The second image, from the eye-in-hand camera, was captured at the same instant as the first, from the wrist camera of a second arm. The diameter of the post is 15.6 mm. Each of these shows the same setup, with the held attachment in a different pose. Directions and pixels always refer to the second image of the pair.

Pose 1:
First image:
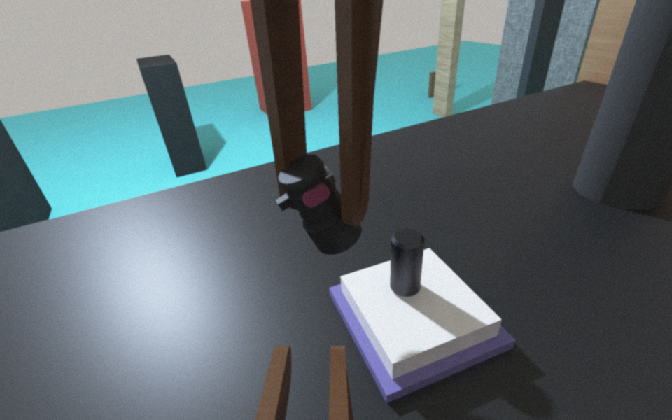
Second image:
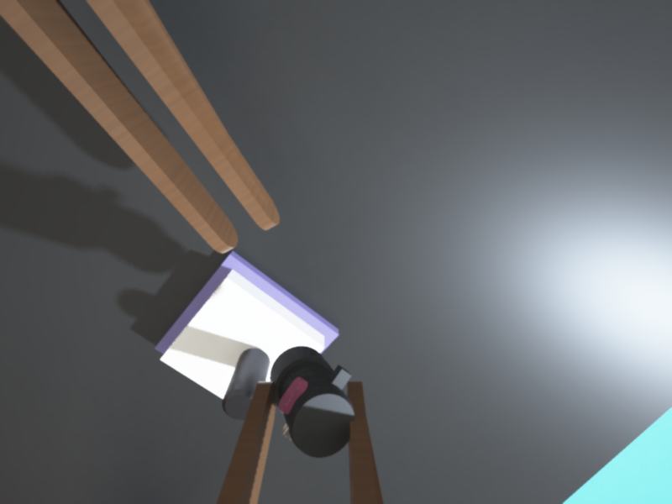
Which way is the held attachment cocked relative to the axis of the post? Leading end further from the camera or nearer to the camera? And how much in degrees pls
Further, 18.4°
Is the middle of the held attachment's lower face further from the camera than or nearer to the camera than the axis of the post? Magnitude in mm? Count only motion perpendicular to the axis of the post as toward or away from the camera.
Nearer, 25.8 mm
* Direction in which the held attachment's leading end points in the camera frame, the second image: [-0.28, -0.03, 0.96]

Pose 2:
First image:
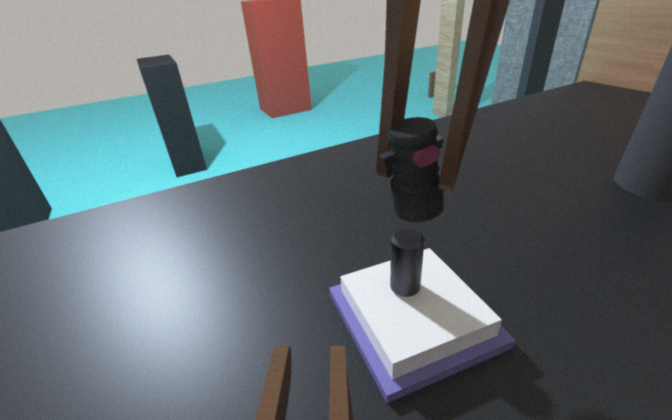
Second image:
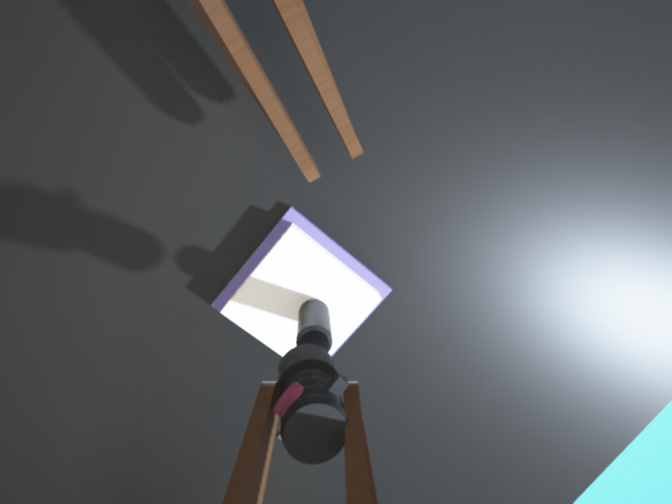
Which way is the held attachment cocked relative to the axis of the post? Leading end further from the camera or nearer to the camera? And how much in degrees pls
Further, 7.6°
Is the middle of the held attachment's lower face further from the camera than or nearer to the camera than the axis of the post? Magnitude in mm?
Further, 3.6 mm
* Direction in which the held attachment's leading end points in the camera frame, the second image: [-0.14, -0.11, 0.98]

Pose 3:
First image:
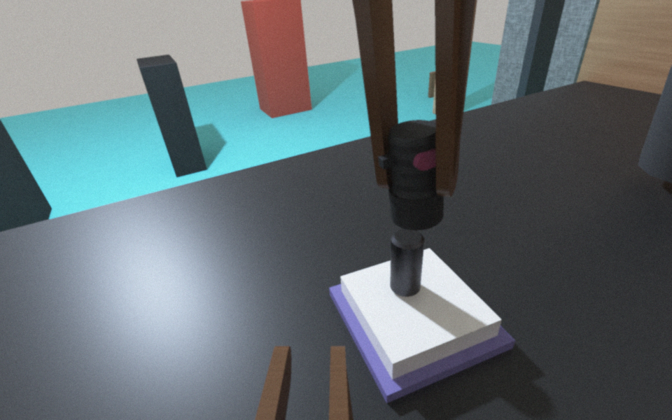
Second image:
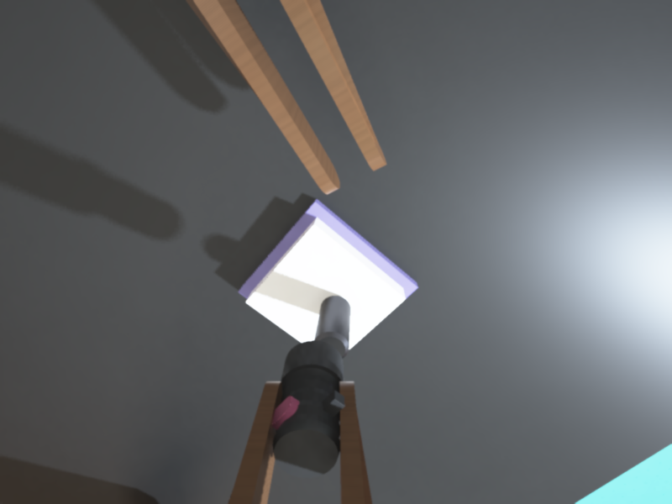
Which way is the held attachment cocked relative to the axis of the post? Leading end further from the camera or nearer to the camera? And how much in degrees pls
Further, 4.2°
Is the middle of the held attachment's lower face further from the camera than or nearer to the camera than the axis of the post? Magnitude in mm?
Nearer, 4.4 mm
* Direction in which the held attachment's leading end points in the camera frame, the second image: [0.00, -0.33, 0.94]

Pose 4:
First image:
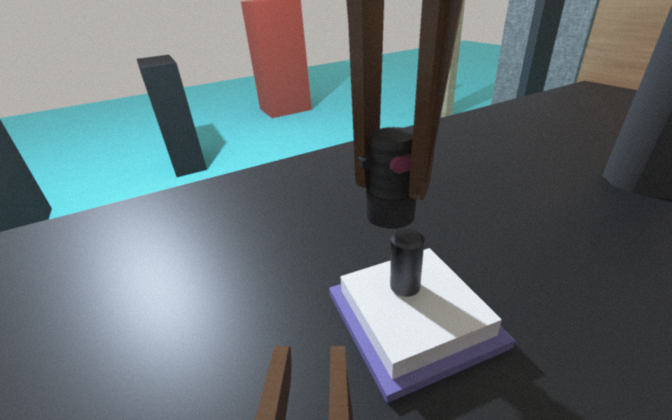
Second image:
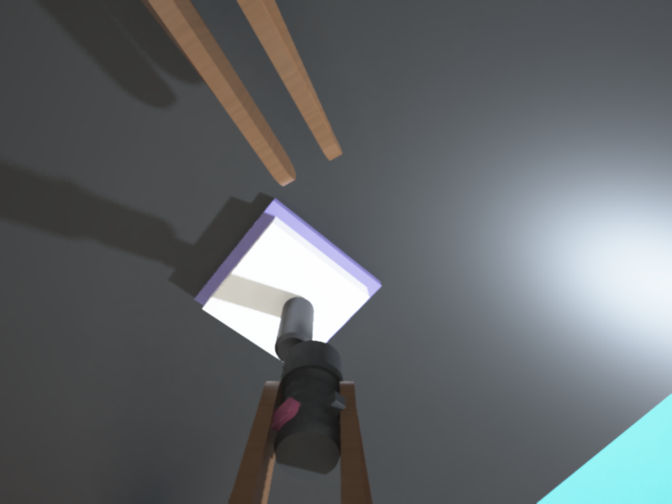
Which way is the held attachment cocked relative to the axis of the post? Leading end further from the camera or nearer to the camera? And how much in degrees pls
Further, 0.1°
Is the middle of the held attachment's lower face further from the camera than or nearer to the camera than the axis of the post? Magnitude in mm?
Nearer, 2.0 mm
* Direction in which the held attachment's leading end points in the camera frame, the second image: [-0.02, -0.35, 0.94]

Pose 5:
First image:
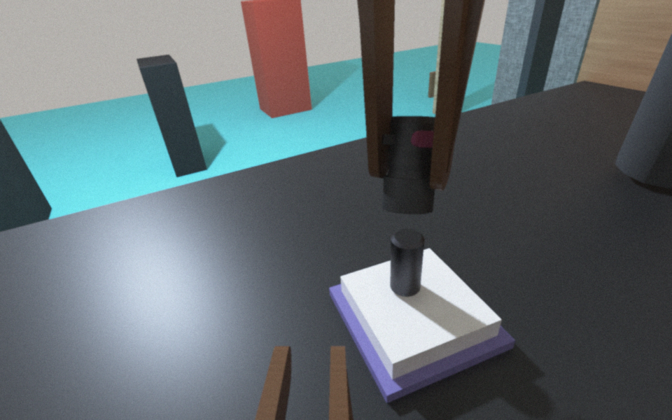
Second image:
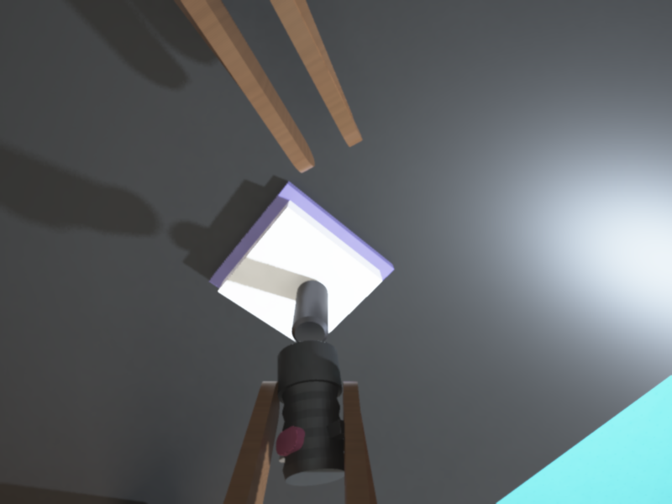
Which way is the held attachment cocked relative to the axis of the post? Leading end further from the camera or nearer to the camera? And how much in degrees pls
Nearer, 20.3°
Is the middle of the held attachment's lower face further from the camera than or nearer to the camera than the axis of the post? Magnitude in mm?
Nearer, 3.1 mm
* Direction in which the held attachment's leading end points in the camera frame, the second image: [-0.12, -0.71, 0.70]
